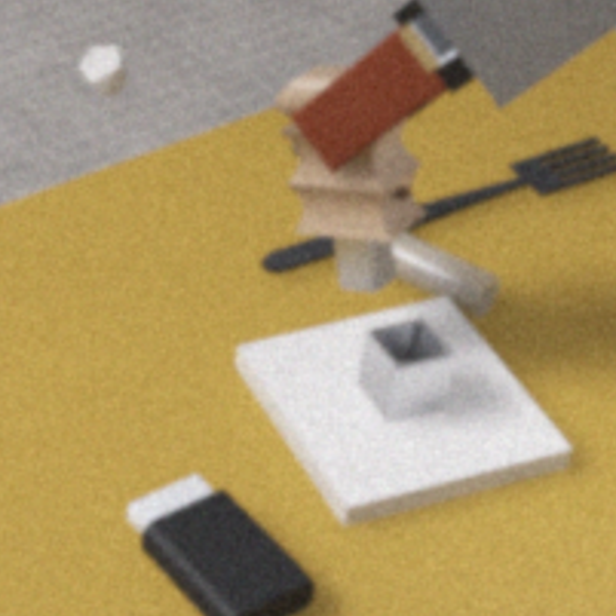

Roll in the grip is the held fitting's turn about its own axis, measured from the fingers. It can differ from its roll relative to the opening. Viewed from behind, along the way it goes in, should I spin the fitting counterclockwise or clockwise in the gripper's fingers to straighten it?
clockwise
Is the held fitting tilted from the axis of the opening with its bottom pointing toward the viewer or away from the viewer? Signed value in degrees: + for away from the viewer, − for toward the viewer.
-14.8
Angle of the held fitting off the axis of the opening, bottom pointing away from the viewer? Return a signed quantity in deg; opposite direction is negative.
-14.8
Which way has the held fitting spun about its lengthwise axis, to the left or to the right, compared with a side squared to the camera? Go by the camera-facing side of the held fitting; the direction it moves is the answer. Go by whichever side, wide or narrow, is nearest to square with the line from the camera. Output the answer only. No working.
Left
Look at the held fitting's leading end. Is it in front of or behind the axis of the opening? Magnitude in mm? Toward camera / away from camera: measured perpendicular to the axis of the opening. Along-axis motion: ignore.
21.3 mm behind
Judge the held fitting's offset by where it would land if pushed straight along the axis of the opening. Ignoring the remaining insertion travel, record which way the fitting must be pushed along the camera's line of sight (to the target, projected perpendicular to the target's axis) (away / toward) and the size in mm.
Toward, 21.3 mm
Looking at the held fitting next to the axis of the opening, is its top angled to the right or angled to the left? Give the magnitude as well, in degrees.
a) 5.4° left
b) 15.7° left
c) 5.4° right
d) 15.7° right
b
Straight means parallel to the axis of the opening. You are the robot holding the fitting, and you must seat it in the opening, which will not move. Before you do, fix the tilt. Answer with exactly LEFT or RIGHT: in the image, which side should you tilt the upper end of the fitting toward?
RIGHT
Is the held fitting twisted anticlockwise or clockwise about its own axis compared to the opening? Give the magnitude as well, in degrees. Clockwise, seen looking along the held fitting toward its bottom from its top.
32.7° anticlockwise
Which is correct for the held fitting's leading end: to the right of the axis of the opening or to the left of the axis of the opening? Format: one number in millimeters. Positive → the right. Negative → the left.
-15.3
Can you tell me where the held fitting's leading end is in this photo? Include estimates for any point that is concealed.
(368, 282)
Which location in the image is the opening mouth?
(410, 342)
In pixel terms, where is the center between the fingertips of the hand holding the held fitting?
(342, 123)
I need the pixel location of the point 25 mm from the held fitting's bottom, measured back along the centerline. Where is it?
(358, 207)
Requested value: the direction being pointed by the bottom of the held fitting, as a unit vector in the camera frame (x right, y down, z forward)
[0.21, 0.91, 0.36]
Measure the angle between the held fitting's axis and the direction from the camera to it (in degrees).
66.6
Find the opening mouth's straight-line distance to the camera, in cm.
65.3 cm
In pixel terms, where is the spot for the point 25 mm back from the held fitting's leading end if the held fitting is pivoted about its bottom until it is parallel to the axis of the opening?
(379, 218)
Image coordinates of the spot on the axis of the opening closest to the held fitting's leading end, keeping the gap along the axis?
(411, 335)
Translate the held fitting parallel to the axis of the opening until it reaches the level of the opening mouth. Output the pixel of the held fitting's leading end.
(367, 289)
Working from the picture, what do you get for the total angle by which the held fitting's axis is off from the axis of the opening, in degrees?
21.5
